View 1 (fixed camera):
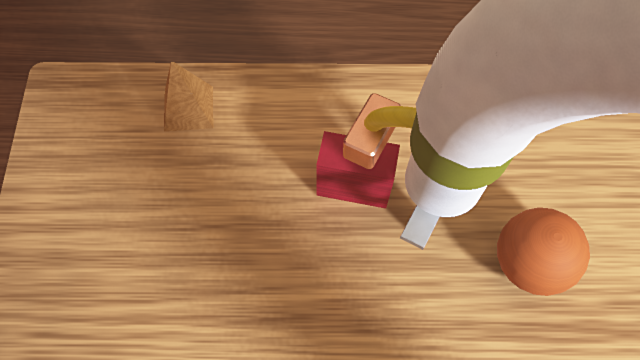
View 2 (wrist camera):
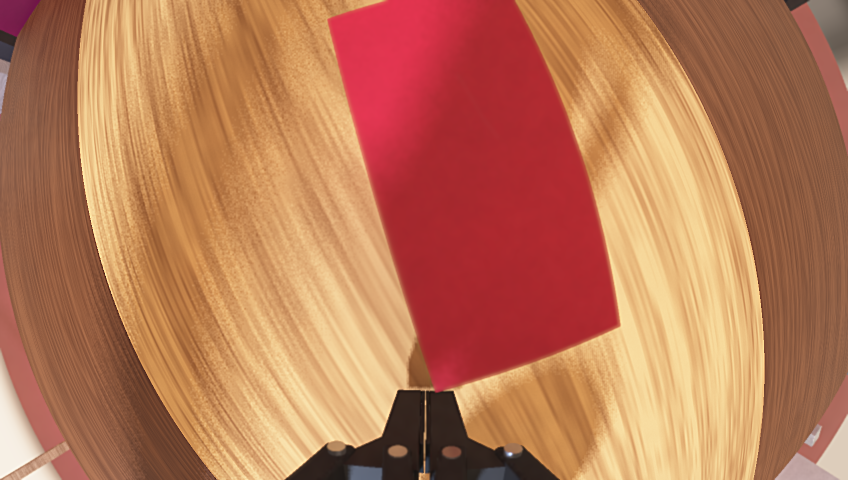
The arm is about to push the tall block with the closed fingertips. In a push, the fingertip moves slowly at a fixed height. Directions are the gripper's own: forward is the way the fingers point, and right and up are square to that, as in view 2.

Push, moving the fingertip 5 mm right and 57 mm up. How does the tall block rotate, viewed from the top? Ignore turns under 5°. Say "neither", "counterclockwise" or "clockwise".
neither

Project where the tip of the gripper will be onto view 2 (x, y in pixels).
(443, 245)

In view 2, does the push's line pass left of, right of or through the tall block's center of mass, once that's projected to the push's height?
Through it

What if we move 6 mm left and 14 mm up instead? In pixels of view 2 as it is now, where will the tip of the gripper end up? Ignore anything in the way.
(409, 369)
